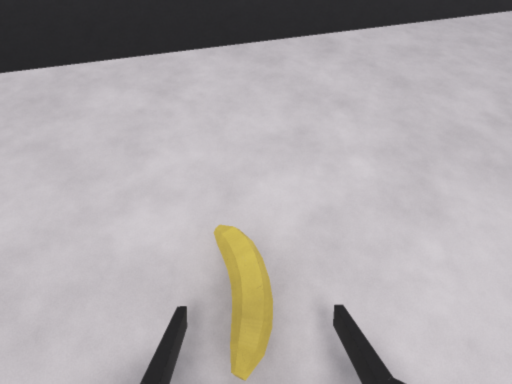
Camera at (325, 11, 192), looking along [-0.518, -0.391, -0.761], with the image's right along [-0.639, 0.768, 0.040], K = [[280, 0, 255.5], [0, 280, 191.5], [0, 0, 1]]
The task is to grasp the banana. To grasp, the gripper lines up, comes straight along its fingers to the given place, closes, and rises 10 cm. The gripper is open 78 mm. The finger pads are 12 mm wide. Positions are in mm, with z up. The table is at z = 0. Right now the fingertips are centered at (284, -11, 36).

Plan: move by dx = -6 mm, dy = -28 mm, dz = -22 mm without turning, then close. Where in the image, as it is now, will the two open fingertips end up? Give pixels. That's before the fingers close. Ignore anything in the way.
(170, 289) and (292, 288)

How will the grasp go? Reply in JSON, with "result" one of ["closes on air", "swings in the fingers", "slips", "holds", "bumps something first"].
{"result": "holds"}
